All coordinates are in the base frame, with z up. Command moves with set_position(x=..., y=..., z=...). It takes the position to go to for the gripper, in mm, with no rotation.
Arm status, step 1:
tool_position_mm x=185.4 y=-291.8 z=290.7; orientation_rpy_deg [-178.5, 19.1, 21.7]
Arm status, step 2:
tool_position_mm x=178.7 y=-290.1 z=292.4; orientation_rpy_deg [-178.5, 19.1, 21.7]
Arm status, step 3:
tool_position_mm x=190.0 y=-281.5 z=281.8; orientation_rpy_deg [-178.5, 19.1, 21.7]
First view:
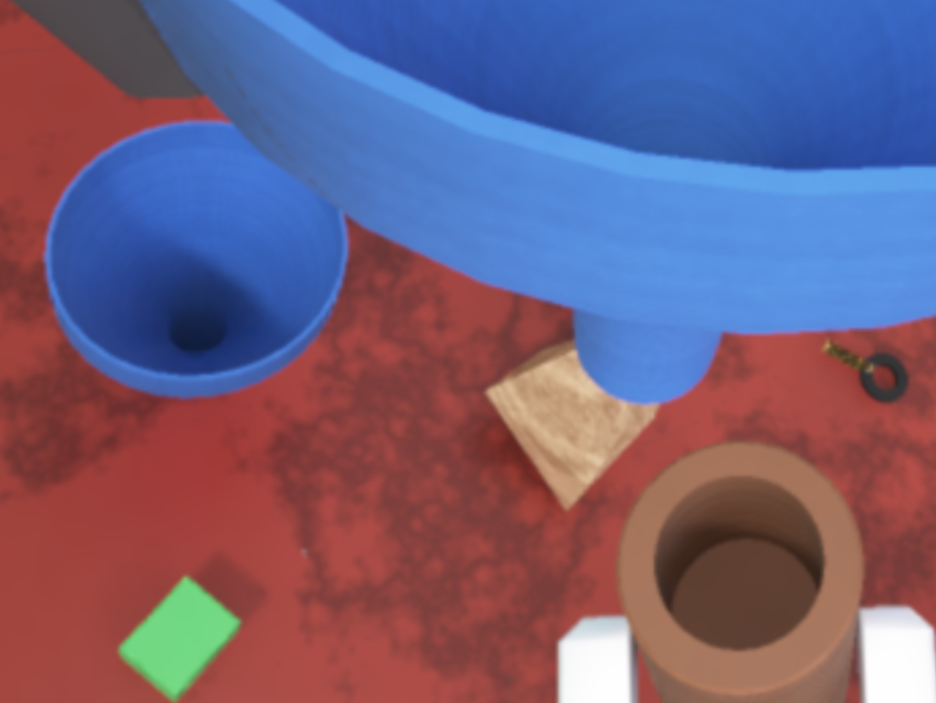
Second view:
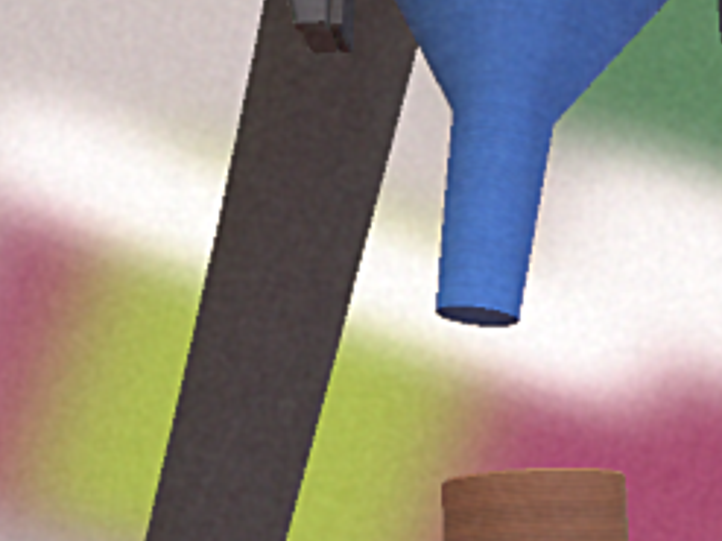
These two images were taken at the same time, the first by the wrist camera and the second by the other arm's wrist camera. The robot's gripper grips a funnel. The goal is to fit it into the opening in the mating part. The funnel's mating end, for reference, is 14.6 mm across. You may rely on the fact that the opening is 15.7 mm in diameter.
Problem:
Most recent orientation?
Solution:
[-178.5, 19.1, 21.7]
